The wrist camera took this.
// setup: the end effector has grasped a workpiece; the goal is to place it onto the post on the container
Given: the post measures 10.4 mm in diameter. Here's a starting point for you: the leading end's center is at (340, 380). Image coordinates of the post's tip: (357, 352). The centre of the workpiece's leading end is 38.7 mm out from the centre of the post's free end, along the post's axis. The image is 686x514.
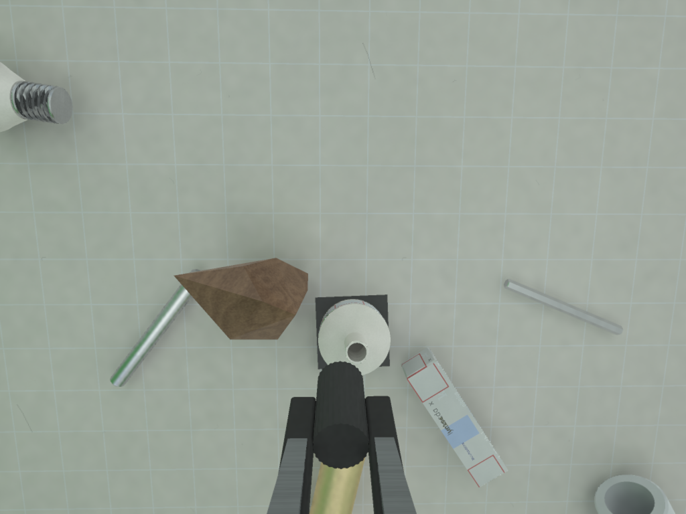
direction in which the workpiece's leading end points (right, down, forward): [-0.01, -0.32, 0.95]
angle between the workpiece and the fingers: 0.0°
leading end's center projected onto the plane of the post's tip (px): (339, 352)
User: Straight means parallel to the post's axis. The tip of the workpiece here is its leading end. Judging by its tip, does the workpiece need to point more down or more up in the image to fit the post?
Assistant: down
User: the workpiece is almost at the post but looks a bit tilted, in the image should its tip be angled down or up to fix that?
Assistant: its tip should be angled down.
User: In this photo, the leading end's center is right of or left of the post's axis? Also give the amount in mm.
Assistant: left, 7.9 mm
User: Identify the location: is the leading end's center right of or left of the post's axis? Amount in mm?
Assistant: left, 7.9 mm
